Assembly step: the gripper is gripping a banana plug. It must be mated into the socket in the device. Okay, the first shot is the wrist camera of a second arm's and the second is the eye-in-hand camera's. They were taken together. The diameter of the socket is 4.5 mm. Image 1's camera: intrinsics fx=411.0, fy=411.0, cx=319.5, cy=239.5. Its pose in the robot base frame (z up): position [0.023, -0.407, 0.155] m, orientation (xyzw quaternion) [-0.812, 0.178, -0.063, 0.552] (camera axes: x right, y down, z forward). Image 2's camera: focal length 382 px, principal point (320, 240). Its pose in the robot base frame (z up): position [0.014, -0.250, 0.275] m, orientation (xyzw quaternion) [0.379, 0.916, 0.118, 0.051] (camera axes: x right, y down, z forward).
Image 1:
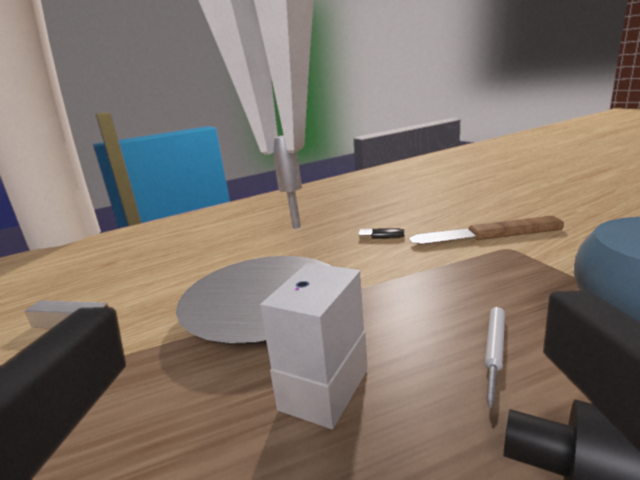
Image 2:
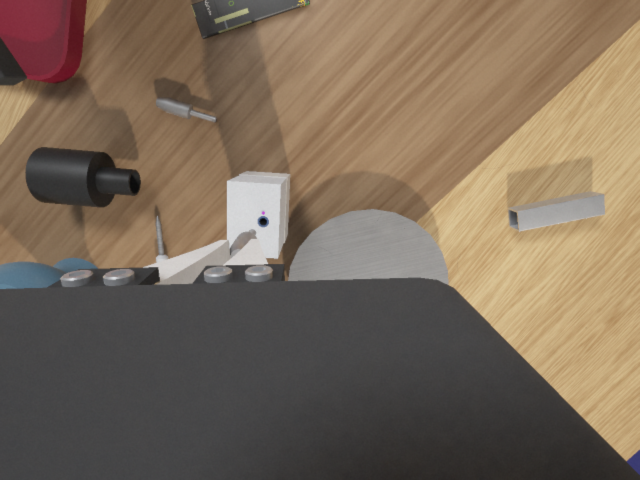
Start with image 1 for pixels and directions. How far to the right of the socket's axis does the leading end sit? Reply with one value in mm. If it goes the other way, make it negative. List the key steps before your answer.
Leading end at (296, 228), socket at (302, 284)
Gap along the axis ≈ 28.9 mm
Pushed straight in, it lands at (303, 285)
Its miss has a component of 1.3 px to the right
Scale that way ≈ 2.12 px/mm
Offset = 1.3 / 2.12 = 0.6 mm
Answer: 0.6

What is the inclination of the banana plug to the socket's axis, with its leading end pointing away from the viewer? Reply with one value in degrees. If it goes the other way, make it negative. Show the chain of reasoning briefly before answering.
If it were straight, the banana plug would be seen about 70° from end-on
It's seen about 71° from end-on
Its back end leans 71 - 70 = 1° away from the viewer, so its leading end points toward the viewer
Answer: -1

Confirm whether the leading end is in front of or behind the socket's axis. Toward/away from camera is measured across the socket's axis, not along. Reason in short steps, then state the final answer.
Image 1: leading end at (296, 228), socket at (302, 284)
Image 2: leading end at (252, 232), socket at (263, 221)
Let g be the gap along the axis, d the offset away from image 1's camera, and s the offset to the right in image 1
s ≈ 0.6 mm
In image 1 it looks 24.9 mm out along the axis: 0.88 g + 0.47 d = 24.9
In image 2 it looks -1.2 mm across the axis (right is positive): 0.91 d - 0.41 s = -1.2
Solving: g = 28.9 mm, d = -1.0 mm
Answer: in front
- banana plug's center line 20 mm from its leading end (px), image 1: (289, 184)
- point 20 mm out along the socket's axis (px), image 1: (297, 245)
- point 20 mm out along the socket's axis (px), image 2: (257, 229)
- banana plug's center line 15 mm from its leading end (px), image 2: (248, 240)
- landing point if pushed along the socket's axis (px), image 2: (261, 220)

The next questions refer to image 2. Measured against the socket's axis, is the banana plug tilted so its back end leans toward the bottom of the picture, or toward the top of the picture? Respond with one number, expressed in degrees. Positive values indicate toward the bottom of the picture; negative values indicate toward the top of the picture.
0
